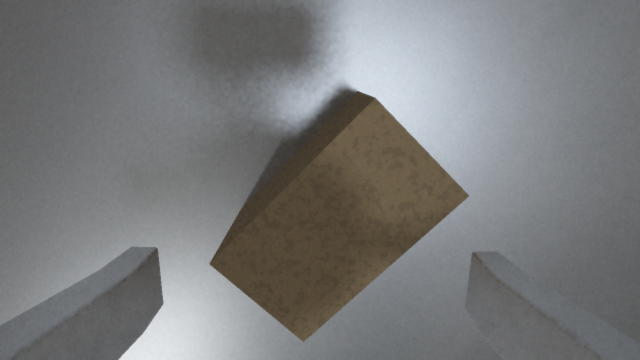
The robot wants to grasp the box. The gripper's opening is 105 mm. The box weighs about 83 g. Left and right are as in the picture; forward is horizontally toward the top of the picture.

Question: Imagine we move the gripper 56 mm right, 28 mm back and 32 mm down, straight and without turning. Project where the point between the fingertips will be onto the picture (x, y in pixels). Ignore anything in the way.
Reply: [442, 298]

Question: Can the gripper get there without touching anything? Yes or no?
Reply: No
